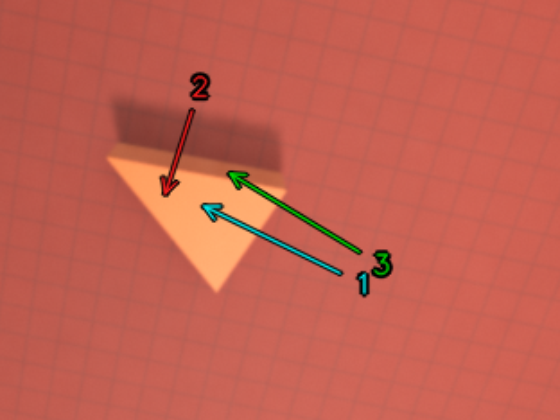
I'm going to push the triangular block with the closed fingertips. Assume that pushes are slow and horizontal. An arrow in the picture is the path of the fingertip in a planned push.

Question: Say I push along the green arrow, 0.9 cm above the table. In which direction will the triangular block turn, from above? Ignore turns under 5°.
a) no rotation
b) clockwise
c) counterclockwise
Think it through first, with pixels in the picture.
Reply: The push goes from (359, 252) to (230, 173).
In the picture, it goes mostly left.
The center of mass is at (205, 204).
The push's line passes above the center of mass.
Pushing left, above the center of mass, turns it counterclockwise.
Answer: c
